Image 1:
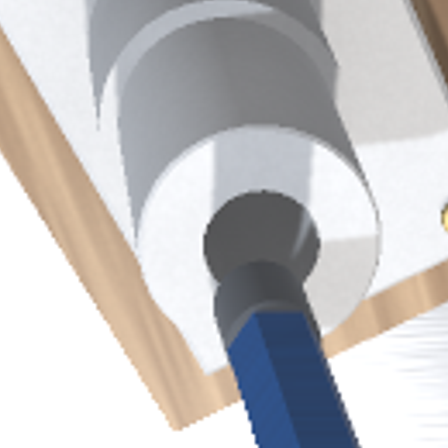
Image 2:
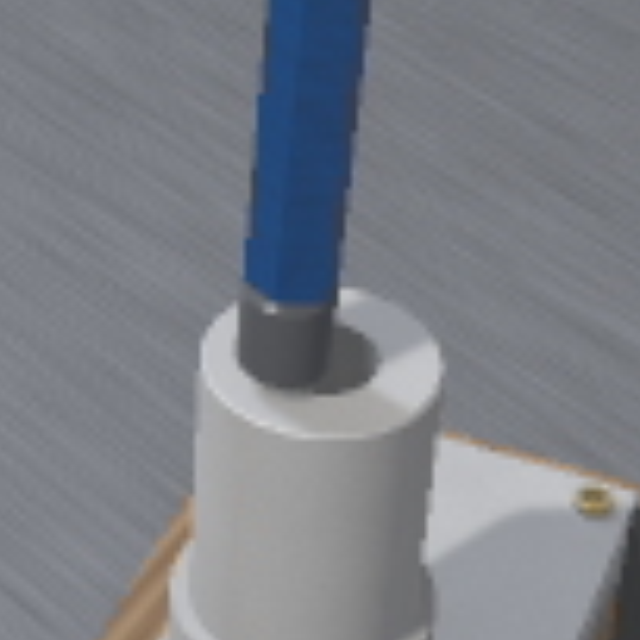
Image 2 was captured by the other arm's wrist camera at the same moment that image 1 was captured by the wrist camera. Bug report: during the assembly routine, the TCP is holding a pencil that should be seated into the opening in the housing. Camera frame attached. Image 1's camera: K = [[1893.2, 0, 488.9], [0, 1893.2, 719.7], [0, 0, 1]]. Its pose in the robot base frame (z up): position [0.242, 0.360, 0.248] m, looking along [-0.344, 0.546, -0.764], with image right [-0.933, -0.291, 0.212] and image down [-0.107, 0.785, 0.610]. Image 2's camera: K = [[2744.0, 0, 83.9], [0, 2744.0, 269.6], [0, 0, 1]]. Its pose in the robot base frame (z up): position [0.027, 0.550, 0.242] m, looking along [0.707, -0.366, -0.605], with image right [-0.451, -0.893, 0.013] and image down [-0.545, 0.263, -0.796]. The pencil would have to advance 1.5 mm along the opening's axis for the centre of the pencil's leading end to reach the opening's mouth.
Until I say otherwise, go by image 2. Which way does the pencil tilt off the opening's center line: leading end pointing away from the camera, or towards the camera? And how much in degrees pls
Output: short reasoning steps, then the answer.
If it were straight, the pencil would be seen about 51° from end-on
It's seen about 49° from end-on
Its rear end leans 51 - 49 = 2° towards the camera, so its leading end points away from the camera
Answer: away, 2°
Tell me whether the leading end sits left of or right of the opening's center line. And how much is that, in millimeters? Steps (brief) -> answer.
Leading end at (282, 363), opening at (322, 357)
Gap along the axis ≈ 1.5 mm
Pushed straight in, it lands at (281, 375)
Its miss has a component of 39.4 px left
Scale that way ≈ 10.17 px/mm
Offset = 39.4 / 10.17 = 3.9 mm
Answer: left, 3.9 mm
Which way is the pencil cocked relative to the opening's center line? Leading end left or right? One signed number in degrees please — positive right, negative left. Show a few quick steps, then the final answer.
Leading end at (282, 363)
30 mm back along its center line: (307, 114)
If it were straight, that would be at (301, 108)
The difference has a component of 7.1 px right
At about 11.0 px/mm, that's 7.1 / 11.0 = 0.6 mm
Its rear end leans asin(0.6 / 30) = 1° that way, so its leading end points left
Answer: -1
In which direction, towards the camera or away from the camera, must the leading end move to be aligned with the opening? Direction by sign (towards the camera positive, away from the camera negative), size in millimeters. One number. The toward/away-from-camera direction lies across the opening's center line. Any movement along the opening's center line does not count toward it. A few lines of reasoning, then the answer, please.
Image 2: leading end at (282, 363), opening at (322, 357)
Image 1: leading end at (258, 300), opening at (261, 246)
Let g be the gap along the axis, d the offset away from image 2's camera, and s the offset to the right in image 2
s ≈ -3.9 mm
In image 2 it looks -0.9 mm out along the axis: 0.78 g + 0.63 d + 0.01 s = -0.9
In image 1 it looks 4.9 mm out along the axis: 0.42 g - 0.8 d - 0.44 s = 4.9
Solving: g = 1.5 mm, d = -3.2 mm
Answer: -3.2
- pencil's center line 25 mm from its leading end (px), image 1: (300, 423)
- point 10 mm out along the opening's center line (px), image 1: (274, 290)
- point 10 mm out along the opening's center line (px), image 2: (329, 277)
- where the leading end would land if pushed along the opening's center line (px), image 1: (256, 293)
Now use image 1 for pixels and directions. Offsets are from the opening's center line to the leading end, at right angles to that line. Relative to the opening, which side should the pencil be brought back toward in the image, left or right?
Right
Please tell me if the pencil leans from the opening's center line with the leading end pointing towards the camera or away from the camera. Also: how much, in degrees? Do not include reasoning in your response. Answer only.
towards, 1°
